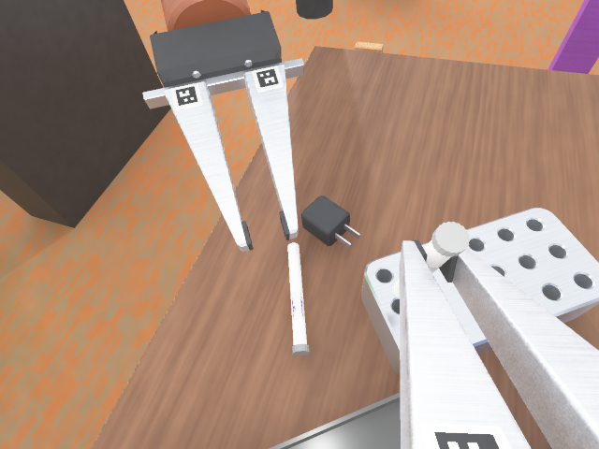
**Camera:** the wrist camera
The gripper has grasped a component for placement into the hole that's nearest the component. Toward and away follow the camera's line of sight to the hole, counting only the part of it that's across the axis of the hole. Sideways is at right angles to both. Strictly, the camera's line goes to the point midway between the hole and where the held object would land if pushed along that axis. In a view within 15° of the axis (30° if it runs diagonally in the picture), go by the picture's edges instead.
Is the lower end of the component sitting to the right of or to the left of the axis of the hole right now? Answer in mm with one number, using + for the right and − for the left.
-3.3

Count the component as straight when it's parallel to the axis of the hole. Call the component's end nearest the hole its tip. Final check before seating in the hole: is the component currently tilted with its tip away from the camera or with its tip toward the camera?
It is tilted with its tip 10° away from the camera.

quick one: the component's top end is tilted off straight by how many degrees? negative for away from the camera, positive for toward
+10°

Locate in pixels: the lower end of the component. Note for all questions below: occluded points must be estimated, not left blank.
[400, 289]

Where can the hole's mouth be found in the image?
[400, 305]

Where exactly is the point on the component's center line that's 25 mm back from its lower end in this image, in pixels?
[409, 280]

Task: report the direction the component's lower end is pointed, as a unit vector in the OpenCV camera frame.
[0.05, 0.38, 0.92]

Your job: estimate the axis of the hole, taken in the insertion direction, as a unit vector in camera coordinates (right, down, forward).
[0.08, 0.56, 0.82]

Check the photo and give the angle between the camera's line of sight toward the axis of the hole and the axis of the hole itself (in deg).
24

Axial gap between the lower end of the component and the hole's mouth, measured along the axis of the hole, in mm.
26.4 mm

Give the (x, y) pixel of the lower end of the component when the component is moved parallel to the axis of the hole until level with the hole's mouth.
[394, 305]
